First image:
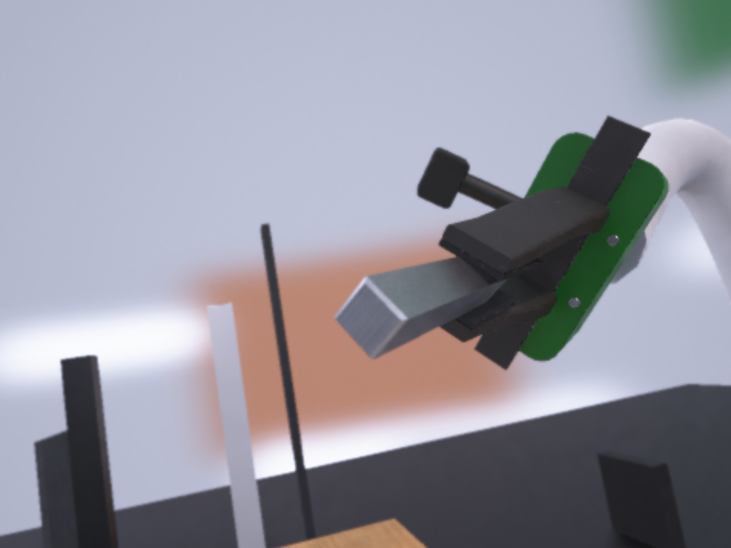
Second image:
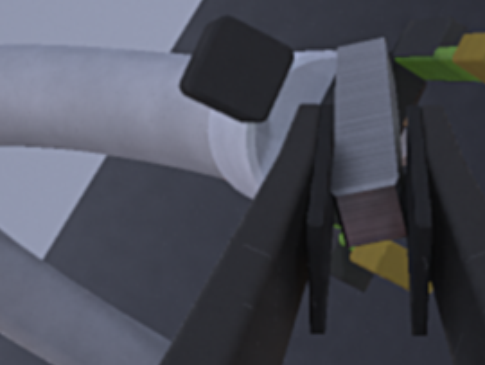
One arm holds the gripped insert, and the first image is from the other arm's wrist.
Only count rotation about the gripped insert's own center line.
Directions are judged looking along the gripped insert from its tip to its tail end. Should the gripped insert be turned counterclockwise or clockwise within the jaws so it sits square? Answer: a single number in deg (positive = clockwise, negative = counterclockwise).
-13
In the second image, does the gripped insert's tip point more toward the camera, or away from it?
away
